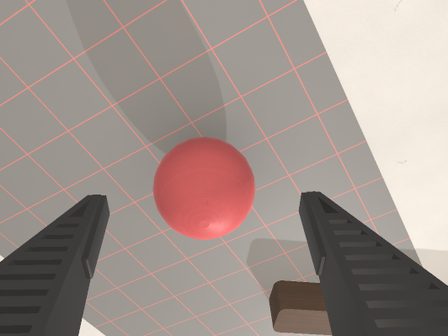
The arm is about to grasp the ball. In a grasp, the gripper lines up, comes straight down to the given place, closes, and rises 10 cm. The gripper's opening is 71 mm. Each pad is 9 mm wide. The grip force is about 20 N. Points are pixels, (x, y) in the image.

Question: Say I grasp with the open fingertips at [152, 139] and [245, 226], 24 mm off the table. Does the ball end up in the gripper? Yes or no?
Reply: Yes
